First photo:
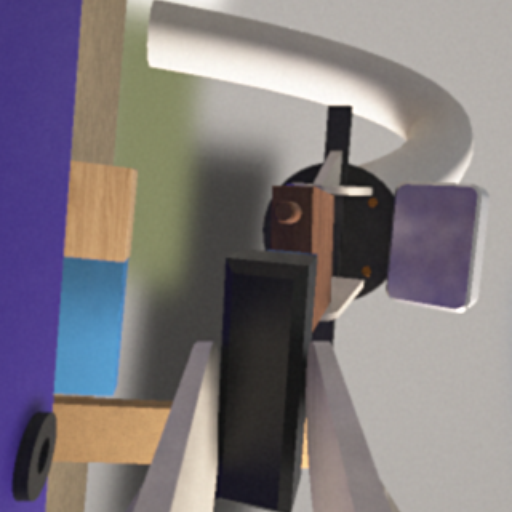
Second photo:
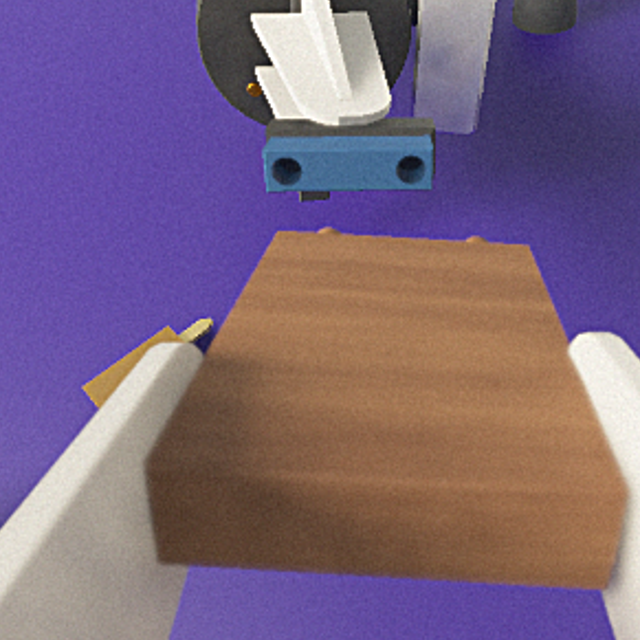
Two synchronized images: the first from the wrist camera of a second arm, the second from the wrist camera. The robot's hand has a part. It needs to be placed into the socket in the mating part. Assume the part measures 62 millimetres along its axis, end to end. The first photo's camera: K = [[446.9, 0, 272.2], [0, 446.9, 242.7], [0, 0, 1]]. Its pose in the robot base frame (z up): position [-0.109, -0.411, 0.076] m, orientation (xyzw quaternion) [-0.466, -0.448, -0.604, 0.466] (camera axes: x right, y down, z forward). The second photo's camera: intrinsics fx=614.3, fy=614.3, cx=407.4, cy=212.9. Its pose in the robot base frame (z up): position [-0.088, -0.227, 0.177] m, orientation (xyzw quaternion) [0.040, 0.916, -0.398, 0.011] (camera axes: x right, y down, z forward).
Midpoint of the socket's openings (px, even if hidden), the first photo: (287, 340)
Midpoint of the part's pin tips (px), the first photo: (282, 264)
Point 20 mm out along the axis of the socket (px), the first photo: (303, 313)
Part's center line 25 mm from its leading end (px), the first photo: (300, 256)
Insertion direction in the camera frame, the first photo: [-0.22, 0.11, -0.97]
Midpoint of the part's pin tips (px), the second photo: (402, 245)
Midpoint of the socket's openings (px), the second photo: (349, 170)
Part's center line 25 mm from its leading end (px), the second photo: (398, 315)
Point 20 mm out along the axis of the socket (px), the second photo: (343, 204)
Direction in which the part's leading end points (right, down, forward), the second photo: [0.02, -0.35, 0.94]
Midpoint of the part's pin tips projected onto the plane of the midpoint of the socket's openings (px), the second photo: (399, 199)
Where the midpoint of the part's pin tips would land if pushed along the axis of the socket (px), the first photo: (258, 284)

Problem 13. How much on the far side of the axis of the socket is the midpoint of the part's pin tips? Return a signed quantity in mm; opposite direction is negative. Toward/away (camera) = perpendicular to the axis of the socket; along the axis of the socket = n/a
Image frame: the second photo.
6.0

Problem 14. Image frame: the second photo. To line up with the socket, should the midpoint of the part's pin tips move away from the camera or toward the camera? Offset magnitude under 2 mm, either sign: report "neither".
Toward

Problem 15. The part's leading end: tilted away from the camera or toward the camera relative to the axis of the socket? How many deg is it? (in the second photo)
1° away

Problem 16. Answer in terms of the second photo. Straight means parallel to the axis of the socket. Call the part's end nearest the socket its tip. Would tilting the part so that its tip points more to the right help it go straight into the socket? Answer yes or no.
no

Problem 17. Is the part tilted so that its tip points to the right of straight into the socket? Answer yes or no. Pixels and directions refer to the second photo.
yes

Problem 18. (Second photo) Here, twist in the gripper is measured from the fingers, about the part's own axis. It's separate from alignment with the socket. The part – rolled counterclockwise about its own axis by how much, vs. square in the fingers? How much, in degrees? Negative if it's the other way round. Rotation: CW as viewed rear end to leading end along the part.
-3

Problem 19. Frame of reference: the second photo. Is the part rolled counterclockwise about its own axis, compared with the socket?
No

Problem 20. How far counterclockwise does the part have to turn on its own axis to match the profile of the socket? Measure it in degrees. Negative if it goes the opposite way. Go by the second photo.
3

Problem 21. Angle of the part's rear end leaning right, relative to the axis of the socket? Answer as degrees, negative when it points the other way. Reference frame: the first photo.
1
